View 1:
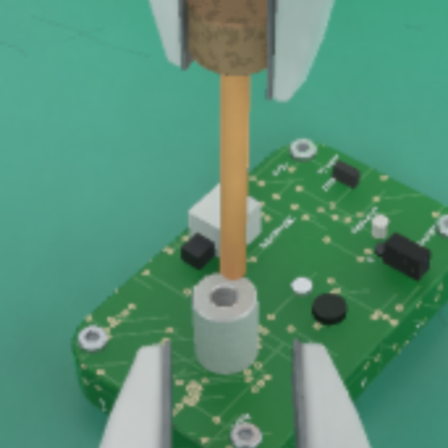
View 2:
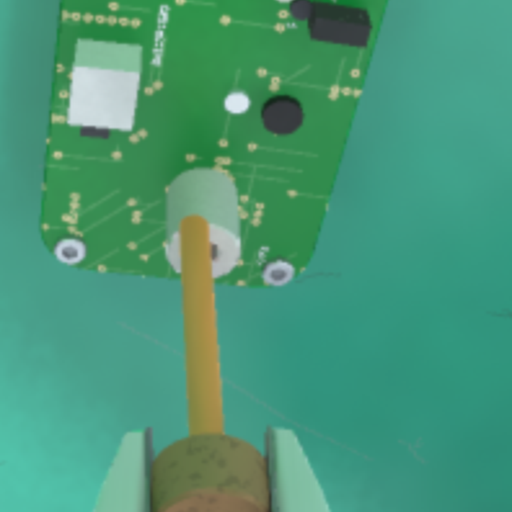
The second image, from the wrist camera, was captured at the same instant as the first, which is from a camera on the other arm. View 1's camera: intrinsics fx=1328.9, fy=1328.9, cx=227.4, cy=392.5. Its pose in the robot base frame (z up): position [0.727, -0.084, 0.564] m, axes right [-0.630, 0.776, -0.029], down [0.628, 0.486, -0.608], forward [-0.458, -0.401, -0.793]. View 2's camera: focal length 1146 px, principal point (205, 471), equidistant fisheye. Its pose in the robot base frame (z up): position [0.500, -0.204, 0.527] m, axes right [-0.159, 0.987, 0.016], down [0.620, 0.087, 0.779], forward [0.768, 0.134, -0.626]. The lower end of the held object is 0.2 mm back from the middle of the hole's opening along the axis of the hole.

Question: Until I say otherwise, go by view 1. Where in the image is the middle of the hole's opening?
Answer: (224, 295)

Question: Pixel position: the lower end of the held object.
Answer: (233, 270)

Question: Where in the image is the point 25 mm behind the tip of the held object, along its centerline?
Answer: (234, 163)

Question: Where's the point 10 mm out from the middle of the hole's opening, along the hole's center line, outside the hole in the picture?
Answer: (222, 255)

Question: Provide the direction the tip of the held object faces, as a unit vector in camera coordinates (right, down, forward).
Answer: [-0.01, 0.61, 0.79]

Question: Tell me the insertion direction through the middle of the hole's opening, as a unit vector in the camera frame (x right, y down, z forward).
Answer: [0.03, 0.61, 0.79]

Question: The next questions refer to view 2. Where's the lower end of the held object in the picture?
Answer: (194, 226)

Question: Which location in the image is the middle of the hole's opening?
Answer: (203, 253)

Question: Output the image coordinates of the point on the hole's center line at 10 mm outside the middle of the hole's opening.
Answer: (204, 297)

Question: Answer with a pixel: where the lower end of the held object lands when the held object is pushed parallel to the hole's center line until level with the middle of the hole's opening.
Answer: (193, 225)

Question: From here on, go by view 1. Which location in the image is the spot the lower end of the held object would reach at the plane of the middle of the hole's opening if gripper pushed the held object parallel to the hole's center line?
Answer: (233, 271)

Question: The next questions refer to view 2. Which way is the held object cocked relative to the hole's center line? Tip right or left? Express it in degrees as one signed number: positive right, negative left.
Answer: -1.6

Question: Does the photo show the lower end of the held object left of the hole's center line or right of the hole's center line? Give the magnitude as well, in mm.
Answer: 1.3 mm left

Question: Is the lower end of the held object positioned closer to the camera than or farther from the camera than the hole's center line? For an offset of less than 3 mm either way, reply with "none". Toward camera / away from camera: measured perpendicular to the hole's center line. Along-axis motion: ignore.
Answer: closer

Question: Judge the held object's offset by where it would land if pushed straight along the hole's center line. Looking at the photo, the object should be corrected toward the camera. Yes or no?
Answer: No

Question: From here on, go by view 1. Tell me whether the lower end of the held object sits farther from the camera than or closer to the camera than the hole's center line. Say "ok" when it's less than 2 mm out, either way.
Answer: farther

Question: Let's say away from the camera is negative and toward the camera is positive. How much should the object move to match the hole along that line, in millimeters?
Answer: +5.5 mm

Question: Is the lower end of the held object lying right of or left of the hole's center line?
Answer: right

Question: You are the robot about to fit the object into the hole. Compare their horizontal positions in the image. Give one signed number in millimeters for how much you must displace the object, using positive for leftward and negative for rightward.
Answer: +1.7 mm
